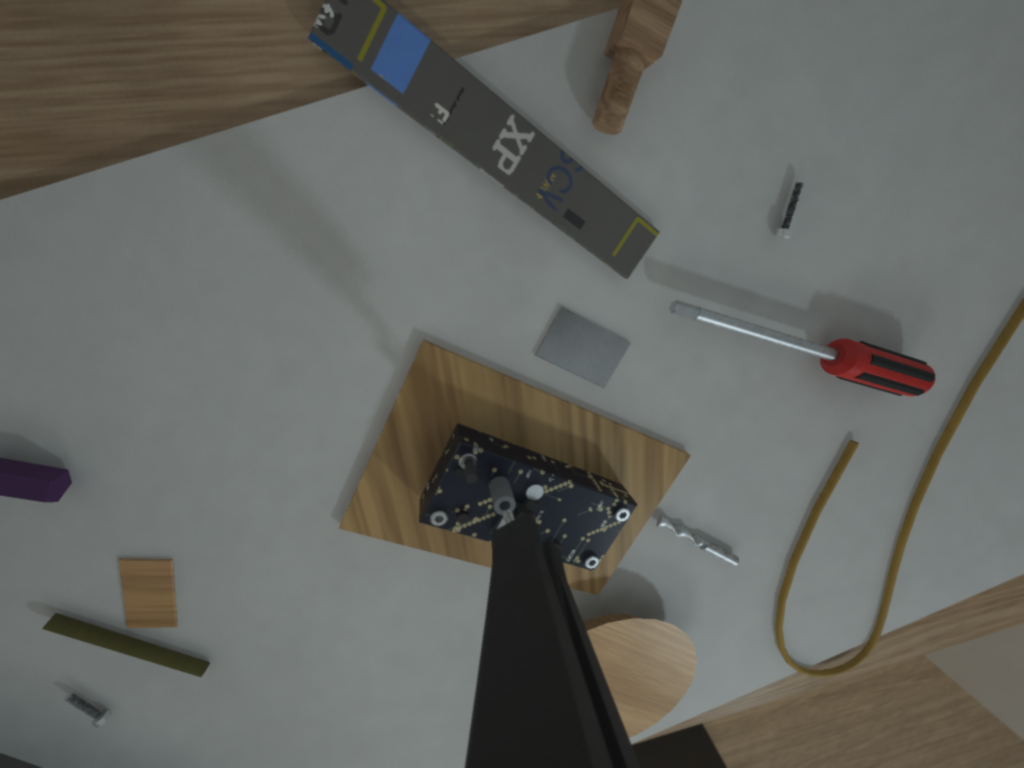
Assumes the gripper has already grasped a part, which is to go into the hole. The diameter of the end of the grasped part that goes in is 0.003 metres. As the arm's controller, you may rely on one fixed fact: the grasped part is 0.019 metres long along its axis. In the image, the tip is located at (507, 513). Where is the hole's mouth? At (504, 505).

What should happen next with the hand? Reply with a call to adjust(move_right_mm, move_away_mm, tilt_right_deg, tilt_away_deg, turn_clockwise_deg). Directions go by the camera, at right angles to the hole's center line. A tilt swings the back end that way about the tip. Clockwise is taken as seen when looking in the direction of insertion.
adjust(-0.2, 0.0, 0, 0, 0)
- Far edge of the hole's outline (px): (506, 510)
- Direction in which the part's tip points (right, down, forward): [-0.19, -0.34, 0.92]
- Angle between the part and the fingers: 8.2 deg
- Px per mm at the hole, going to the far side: 2.4
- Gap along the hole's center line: 0.42 cm
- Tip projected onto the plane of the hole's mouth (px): (505, 505)
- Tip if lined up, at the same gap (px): (507, 513)
